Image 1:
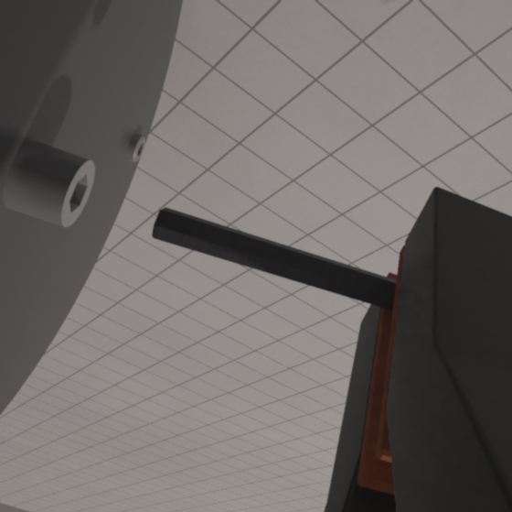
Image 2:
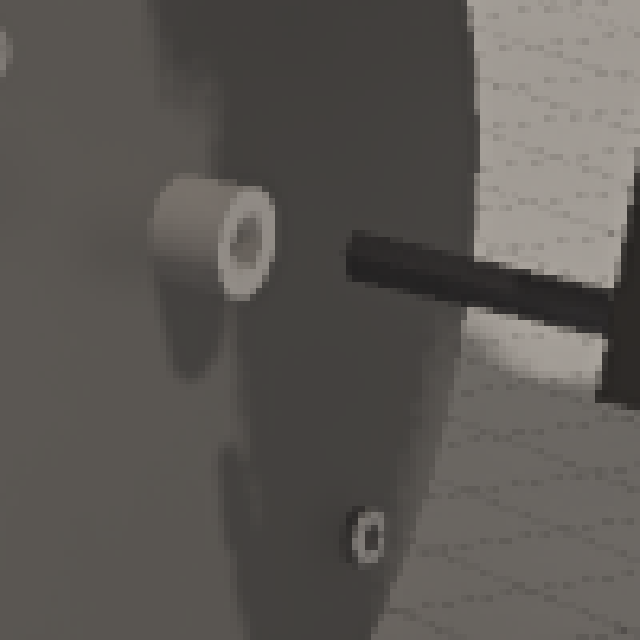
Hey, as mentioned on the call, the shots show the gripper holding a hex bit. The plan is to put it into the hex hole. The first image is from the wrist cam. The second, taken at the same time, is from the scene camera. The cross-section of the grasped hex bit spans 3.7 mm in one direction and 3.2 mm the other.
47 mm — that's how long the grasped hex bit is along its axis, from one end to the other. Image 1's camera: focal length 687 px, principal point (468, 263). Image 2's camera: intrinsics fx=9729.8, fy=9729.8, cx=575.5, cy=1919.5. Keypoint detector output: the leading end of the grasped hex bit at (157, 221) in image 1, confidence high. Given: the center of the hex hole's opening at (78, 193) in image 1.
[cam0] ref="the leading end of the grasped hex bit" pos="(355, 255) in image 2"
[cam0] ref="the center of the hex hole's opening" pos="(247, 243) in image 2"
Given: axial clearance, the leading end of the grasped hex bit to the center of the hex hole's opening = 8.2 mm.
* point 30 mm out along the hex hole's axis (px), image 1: (351, 287)
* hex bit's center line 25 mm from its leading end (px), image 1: (379, 290)
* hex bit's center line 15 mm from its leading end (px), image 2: (549, 300)
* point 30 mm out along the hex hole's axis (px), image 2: (635, 314)
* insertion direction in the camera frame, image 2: [-0.87, -0.23, 0.44]
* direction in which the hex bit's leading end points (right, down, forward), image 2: [-0.87, -0.27, 0.42]
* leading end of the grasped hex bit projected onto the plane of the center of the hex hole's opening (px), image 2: (250, 236)
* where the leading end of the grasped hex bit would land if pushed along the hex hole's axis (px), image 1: (76, 194)
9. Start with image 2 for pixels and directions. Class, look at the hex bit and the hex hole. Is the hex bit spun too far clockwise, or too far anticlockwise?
clockwise
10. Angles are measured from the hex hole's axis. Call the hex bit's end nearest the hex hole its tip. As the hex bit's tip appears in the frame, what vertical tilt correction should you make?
Tip tilted down
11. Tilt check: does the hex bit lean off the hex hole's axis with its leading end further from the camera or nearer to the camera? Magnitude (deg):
nearer, 0.6°
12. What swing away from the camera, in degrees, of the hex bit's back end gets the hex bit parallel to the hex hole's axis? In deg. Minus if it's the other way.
-0.6
